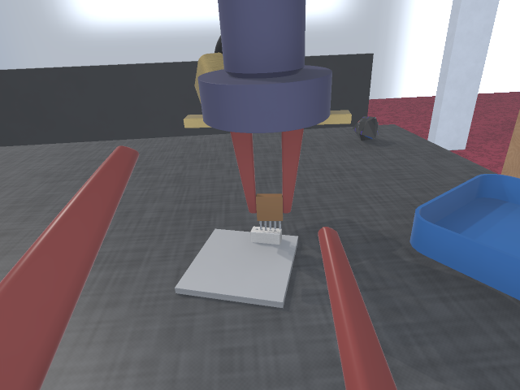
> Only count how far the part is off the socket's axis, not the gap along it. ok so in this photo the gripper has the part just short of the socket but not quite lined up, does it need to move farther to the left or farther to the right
farther to the left

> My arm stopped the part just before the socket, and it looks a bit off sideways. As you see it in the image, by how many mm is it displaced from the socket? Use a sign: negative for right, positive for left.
-3.2 mm

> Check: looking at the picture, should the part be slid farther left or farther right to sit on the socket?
Farther left

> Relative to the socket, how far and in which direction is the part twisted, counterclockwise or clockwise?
It's twisted 9° counterclockwise.
